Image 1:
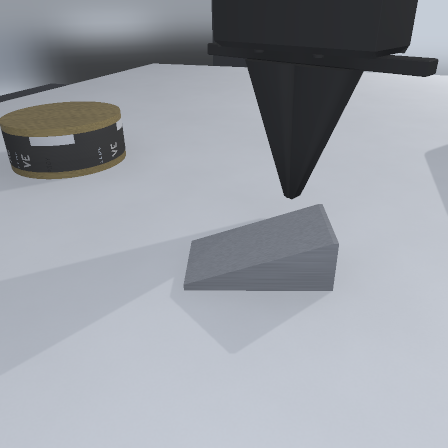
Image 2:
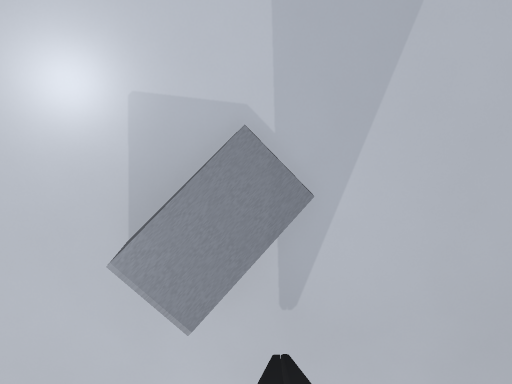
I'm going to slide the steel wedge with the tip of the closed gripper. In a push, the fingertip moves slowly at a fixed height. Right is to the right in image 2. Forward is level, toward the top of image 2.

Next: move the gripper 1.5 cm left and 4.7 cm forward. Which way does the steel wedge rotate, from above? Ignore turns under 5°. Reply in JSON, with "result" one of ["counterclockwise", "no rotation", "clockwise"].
{"result": "counterclockwise"}
